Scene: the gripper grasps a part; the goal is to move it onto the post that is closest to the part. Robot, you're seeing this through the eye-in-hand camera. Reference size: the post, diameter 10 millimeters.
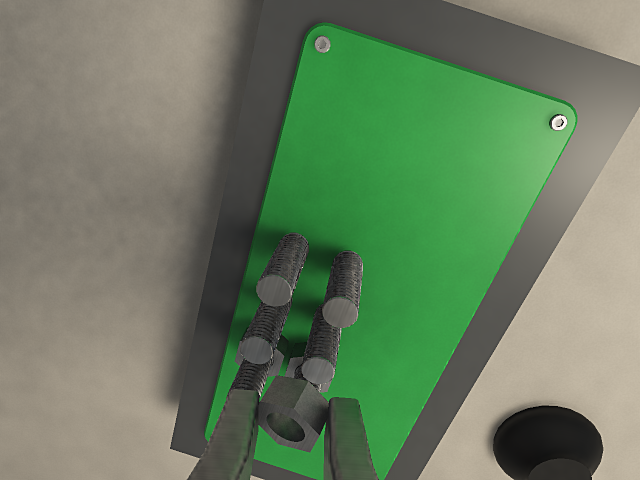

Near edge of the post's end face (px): (320,358)
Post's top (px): (317,371)
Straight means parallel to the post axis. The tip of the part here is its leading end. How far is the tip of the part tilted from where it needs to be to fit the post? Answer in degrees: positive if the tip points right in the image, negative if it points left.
+13°
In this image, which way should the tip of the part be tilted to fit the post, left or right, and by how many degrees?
Left, 13 degrees
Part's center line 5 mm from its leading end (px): (291,415)
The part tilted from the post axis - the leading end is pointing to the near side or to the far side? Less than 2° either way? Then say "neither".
Near side
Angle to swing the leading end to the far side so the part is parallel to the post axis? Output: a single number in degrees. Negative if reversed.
+13
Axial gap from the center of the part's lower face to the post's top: 12.3 mm
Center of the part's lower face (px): (300,399)
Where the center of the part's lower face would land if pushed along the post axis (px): (308,367)
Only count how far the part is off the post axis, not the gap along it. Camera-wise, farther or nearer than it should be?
Nearer
